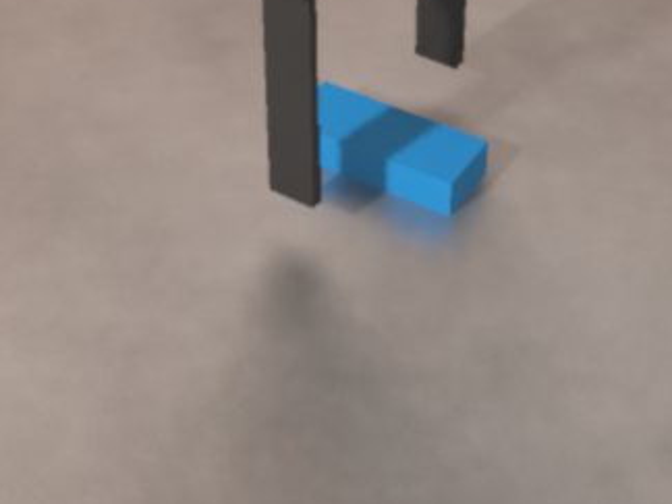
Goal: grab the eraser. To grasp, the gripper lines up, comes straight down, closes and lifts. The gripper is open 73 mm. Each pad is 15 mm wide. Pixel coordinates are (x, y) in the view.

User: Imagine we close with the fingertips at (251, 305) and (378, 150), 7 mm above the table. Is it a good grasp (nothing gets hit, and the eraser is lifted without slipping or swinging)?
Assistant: No.
